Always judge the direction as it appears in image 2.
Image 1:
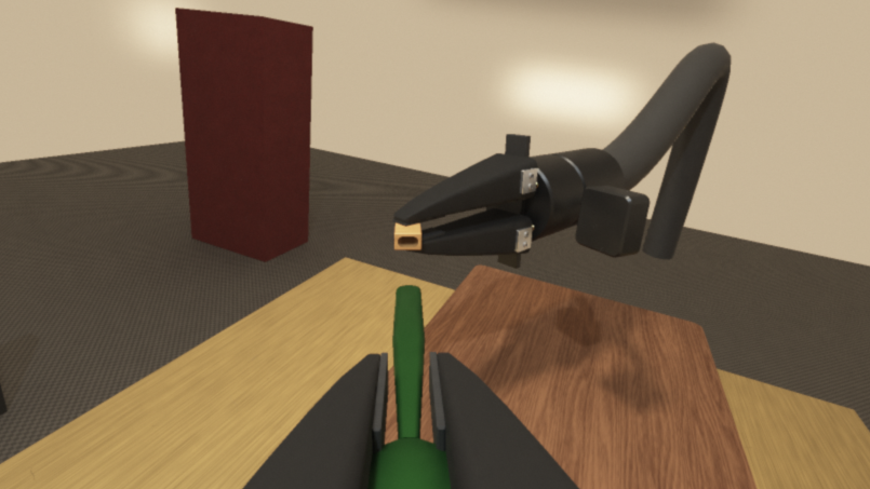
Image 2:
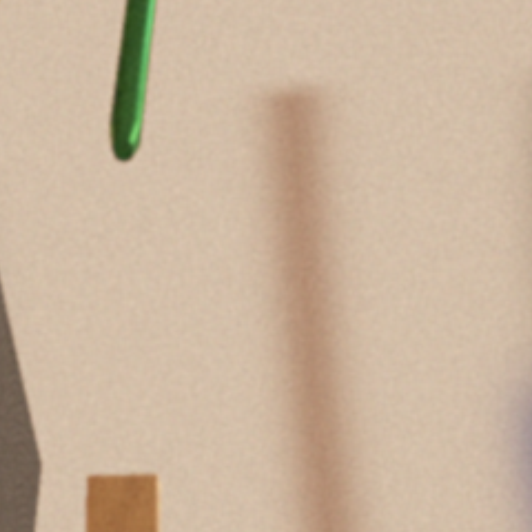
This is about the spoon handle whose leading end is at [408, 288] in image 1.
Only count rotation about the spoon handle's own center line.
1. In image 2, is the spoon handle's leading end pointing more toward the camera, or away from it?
toward
